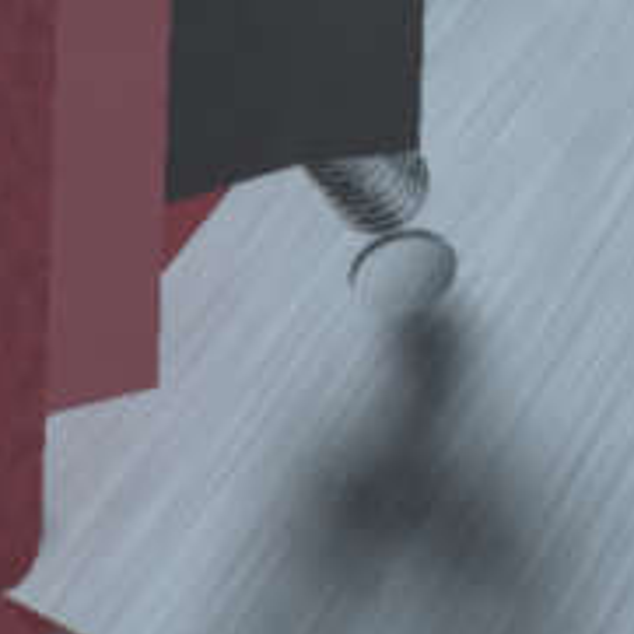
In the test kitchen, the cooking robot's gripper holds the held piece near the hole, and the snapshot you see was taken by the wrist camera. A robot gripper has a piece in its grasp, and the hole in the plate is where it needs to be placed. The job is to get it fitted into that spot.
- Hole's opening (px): (402, 271)
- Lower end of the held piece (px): (385, 193)
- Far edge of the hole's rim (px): (389, 232)
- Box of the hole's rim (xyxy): [348, 228, 457, 316]
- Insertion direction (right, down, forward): [0.26, 0.71, 0.66]
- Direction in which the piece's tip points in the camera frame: [0.42, 0.59, 0.69]
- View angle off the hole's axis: 41°
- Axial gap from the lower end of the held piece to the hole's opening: 10.1 mm
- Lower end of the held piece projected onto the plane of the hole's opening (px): (408, 261)
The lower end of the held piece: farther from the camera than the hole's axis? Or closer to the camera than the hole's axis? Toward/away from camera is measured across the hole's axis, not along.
Farther
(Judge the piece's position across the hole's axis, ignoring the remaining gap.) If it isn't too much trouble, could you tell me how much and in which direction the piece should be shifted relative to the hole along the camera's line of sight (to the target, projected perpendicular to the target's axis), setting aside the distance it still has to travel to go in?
1.0 mm toward the camera
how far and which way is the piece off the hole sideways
0.8 mm right
